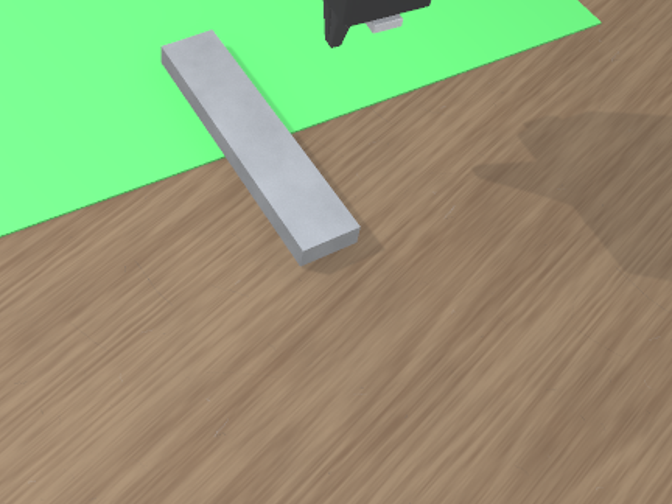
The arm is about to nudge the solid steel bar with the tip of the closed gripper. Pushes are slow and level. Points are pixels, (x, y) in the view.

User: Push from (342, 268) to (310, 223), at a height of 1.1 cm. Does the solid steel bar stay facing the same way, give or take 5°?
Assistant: Yes
